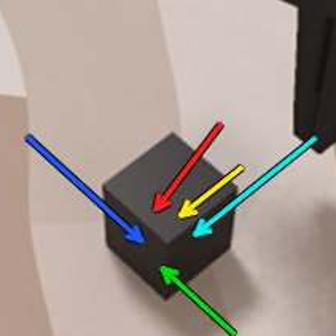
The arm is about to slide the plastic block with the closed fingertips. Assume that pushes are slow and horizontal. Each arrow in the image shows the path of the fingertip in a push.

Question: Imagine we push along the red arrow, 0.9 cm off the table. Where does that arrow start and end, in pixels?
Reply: From (220, 125) to (156, 209)

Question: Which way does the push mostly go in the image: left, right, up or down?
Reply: down

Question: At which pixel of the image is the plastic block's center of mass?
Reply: (169, 217)

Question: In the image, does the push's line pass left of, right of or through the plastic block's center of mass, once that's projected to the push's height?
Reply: Left of it

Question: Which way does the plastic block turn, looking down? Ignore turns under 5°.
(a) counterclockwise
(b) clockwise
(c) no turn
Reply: a
